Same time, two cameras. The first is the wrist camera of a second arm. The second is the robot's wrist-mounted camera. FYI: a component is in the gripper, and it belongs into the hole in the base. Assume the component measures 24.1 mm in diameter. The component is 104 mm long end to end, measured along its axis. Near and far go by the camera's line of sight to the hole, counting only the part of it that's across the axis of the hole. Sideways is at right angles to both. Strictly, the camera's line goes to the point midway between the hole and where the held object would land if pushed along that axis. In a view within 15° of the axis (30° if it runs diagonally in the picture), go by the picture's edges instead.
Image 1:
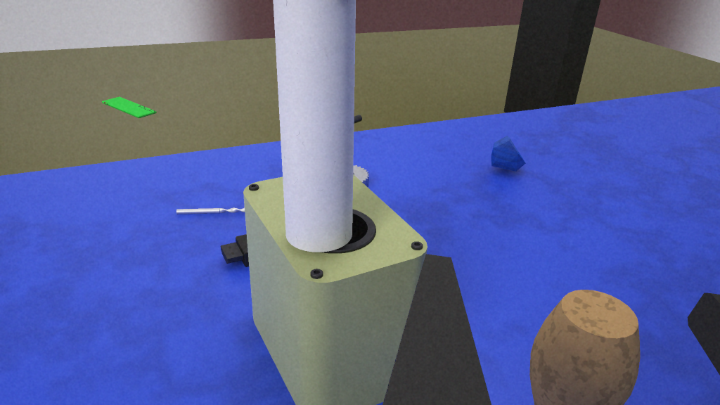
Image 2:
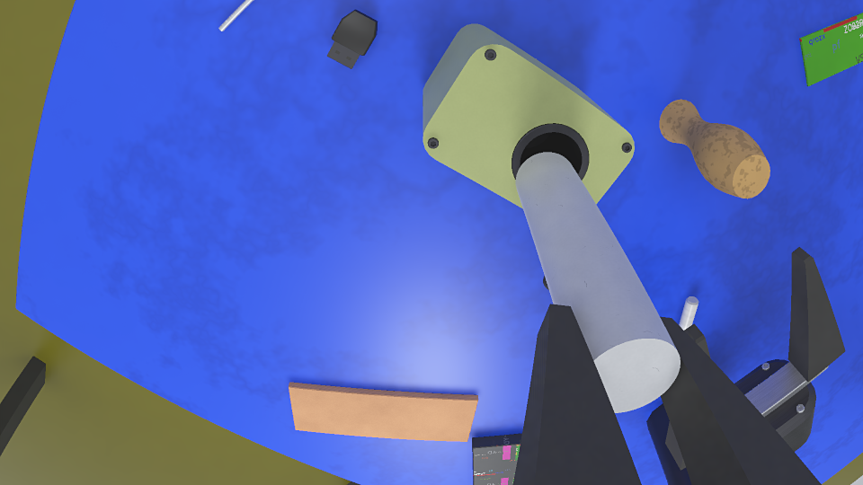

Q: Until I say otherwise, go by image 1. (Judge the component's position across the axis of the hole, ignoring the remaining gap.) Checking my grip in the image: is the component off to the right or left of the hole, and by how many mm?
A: Left, 5.6 mm

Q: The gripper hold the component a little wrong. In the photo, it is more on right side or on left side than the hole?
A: Left side

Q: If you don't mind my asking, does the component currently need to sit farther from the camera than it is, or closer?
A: farther

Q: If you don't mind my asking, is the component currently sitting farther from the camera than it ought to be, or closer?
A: closer

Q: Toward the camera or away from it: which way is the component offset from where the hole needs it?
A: Toward
